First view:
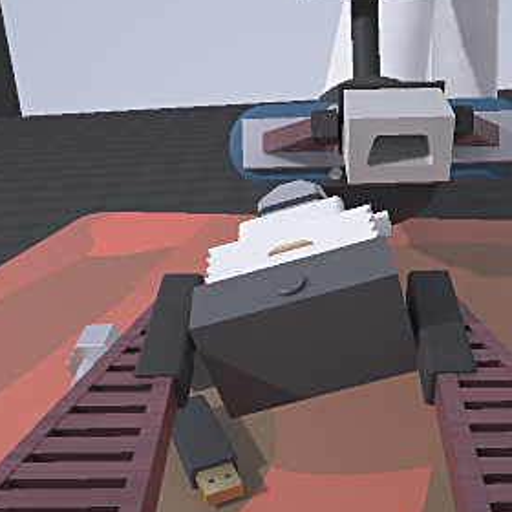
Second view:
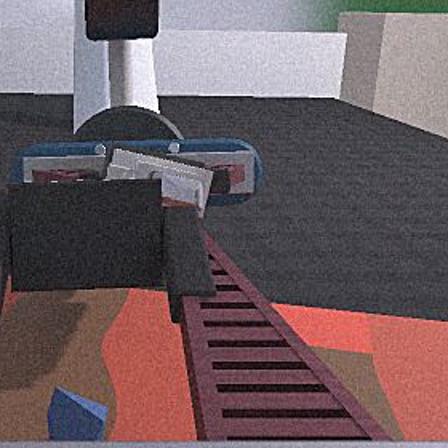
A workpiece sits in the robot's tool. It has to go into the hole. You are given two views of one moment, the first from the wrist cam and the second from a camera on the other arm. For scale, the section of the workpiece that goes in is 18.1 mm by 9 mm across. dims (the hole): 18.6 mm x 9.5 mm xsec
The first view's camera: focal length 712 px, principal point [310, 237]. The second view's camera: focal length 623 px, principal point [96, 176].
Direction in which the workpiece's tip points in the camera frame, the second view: [0.10, 0.08, -0.99]
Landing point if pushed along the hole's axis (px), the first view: [291, 143]
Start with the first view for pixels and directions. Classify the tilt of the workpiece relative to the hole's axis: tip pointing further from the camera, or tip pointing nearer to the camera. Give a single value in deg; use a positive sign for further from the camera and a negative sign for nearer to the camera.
+0.8
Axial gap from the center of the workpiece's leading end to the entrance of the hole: 27 mm
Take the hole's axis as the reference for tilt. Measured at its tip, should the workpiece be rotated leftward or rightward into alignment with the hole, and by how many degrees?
Rightward, 2.8°
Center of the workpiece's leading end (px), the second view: [184, 194]
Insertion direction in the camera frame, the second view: [0.05, 0.06, -1.00]
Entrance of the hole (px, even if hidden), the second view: [83, 220]
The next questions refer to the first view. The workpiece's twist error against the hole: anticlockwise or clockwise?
The twist error is anticlockwise.
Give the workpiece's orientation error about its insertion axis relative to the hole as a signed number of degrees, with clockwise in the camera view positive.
-14.6°
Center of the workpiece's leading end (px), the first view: [291, 189]
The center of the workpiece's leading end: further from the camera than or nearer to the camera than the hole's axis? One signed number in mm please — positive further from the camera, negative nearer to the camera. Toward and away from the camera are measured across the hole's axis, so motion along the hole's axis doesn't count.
-8
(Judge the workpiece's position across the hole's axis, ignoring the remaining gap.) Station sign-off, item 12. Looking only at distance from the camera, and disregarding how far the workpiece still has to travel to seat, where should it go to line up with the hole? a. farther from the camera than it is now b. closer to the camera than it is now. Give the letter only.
a
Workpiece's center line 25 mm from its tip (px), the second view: [166, 186]
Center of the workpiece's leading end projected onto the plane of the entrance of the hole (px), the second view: [204, 204]
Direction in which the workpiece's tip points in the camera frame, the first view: [-0.07, -0.50, 0.86]
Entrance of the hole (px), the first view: [400, 150]
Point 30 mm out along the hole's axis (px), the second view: [80, 206]
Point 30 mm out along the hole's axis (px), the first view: [417, 203]
